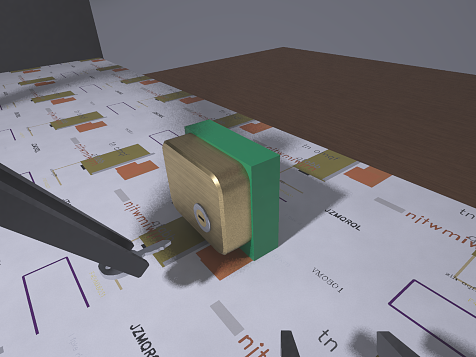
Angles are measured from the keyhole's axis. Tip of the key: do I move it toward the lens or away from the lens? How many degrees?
Toward the lens, 6°
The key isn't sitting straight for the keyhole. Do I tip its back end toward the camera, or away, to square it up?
Away
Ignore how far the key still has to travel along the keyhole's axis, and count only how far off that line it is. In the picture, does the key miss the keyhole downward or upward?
It misses downward in the picture.
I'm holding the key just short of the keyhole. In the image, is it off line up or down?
down
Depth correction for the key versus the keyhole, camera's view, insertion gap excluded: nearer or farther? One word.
farther
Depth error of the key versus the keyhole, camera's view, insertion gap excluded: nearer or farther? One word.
nearer
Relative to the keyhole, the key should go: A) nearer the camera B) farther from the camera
B
